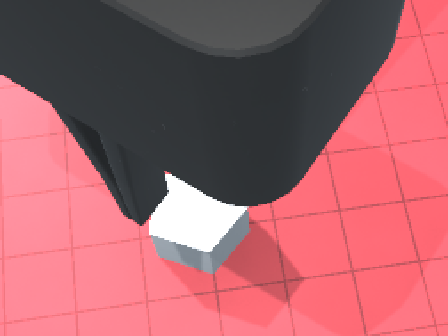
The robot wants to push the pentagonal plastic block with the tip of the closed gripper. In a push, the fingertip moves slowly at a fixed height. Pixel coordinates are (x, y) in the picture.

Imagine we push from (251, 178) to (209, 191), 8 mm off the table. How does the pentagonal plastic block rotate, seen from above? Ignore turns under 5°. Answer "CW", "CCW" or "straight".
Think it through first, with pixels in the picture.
In the picture, it goes mostly left.
The center of mass is at (197, 218). Projected to the push's height, it's at (198, 224).
The push's line passes above the center of mass.
Pushing left, above the center of mass, turns it counterclockwise.
Answer: CCW
